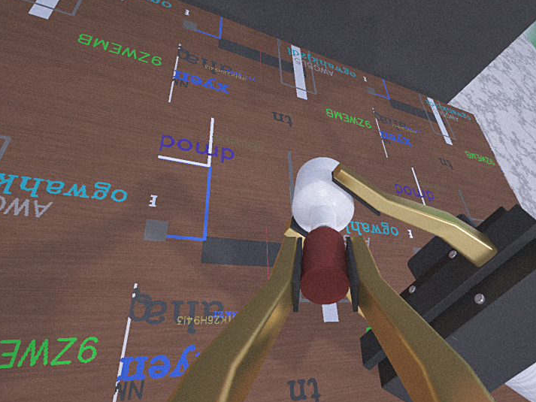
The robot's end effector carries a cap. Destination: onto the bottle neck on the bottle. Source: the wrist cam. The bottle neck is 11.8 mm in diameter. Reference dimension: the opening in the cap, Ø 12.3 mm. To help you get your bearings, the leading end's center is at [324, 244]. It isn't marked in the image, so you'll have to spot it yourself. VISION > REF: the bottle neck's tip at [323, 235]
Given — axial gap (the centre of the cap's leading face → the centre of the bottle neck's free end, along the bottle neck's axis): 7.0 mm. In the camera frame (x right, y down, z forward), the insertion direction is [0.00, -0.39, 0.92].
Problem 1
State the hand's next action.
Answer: It's lined up and straight, so guide it straight on.
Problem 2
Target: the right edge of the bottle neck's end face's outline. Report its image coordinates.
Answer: [337, 234]
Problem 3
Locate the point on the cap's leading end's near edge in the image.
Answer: [323, 226]
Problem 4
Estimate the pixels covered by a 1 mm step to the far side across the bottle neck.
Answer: 2.0
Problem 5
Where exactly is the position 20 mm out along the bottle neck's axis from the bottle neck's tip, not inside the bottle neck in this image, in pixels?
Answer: [324, 264]
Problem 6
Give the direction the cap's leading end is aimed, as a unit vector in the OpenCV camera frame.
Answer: [0.00, -0.40, 0.92]
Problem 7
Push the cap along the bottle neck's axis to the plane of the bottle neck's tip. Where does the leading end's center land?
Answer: [323, 235]
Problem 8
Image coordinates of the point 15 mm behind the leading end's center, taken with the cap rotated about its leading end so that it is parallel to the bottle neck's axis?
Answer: [324, 267]
